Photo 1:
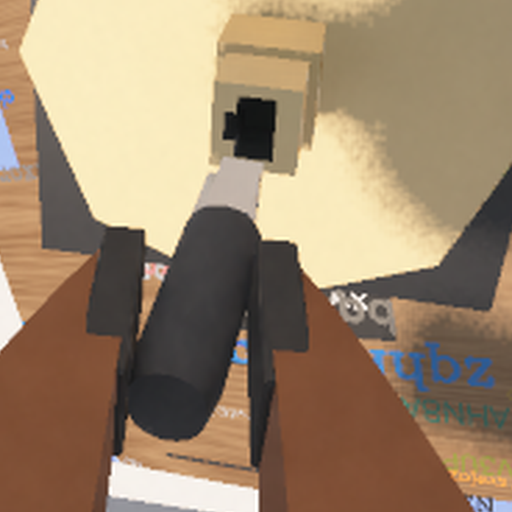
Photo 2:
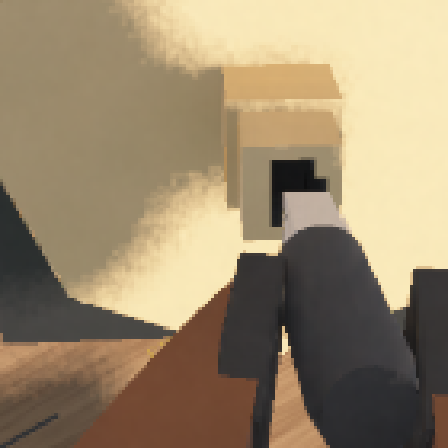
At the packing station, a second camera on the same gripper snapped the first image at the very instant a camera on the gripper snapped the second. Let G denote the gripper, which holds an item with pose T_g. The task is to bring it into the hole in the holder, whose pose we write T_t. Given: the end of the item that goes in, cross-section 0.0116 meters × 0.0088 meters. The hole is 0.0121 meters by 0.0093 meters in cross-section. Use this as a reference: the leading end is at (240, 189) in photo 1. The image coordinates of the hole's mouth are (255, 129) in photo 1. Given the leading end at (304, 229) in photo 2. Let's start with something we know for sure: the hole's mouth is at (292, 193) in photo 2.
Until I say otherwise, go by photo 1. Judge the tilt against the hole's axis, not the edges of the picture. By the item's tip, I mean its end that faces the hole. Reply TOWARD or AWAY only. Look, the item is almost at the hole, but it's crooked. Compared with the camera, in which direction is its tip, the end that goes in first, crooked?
TOWARD
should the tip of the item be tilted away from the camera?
yes
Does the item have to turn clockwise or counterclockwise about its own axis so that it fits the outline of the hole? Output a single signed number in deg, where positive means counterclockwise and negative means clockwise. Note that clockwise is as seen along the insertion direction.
2
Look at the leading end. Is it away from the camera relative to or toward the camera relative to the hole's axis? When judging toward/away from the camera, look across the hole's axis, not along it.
Away
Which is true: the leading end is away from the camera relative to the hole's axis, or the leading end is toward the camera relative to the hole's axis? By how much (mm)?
Away, 2.7 mm
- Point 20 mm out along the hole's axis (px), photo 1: (239, 178)
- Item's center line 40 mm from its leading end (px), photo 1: (185, 353)
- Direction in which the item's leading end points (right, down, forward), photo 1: [0.25, -0.63, 0.73]
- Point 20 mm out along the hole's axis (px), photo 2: (305, 252)
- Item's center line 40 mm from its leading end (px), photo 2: (353, 366)
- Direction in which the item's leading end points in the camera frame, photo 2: [-0.13, -0.48, 0.87]
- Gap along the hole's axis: 18.3 mm
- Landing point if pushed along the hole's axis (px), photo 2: (292, 178)
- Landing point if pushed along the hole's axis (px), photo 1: (254, 143)
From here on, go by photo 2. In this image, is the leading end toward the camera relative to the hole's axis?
Yes
